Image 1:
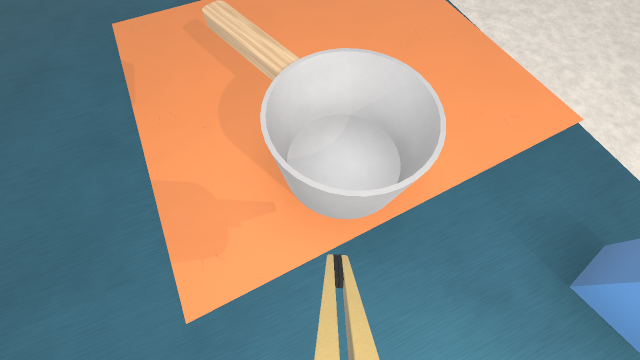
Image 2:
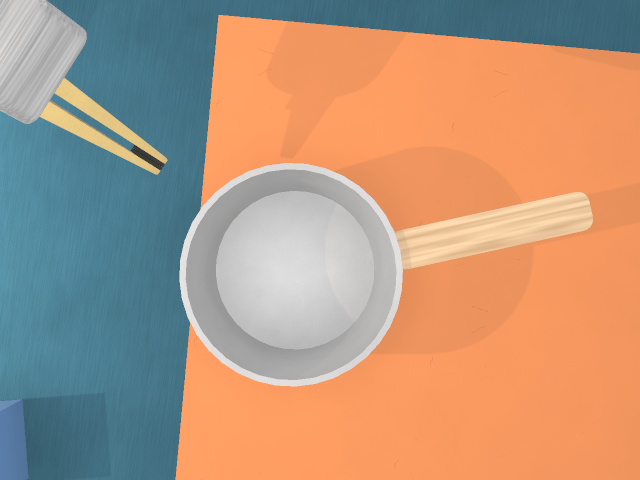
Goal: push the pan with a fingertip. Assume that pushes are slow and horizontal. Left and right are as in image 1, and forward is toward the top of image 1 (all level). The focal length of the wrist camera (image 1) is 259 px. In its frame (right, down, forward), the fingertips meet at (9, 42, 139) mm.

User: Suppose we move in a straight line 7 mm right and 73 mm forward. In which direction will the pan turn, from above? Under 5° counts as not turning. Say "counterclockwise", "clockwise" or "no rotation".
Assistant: no rotation

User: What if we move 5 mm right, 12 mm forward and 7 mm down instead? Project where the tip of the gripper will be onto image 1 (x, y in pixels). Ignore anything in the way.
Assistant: (343, 240)

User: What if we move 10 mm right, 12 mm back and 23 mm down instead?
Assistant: (350, 284)
